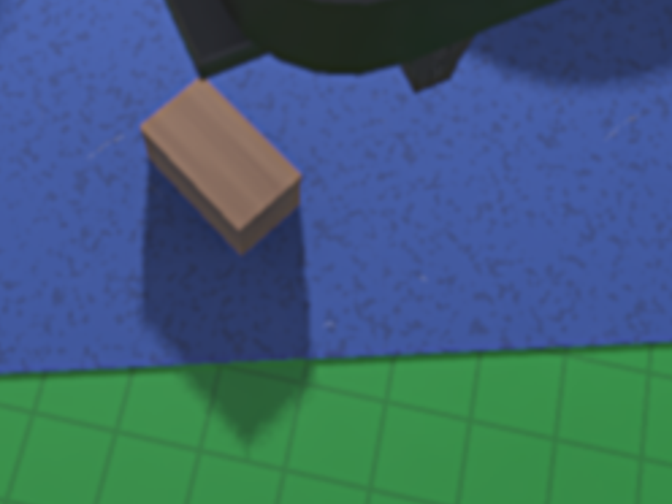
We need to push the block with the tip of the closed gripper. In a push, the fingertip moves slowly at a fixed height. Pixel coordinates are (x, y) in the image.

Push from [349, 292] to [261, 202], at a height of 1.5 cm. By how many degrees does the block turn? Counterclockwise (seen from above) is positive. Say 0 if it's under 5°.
0
